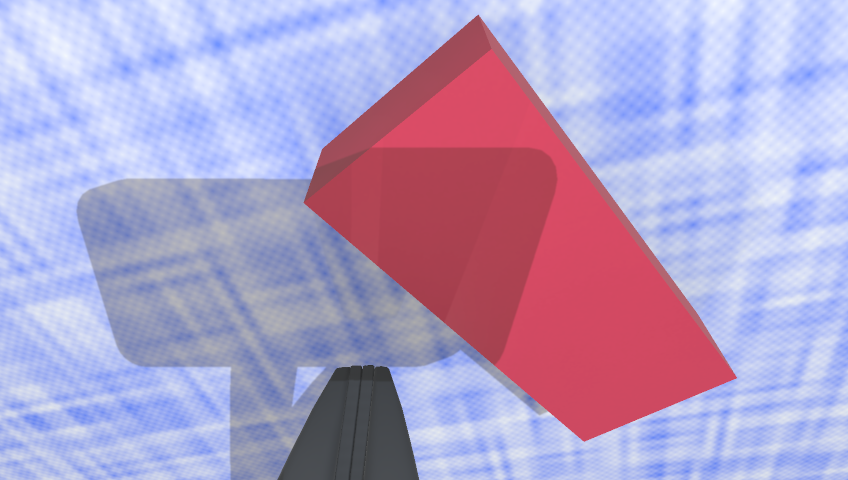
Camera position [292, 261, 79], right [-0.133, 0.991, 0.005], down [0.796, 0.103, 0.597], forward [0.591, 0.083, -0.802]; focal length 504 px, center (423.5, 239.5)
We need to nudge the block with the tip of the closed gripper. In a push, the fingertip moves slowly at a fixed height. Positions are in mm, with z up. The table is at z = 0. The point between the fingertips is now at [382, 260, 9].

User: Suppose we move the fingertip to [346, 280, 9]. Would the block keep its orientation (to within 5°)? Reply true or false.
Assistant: false
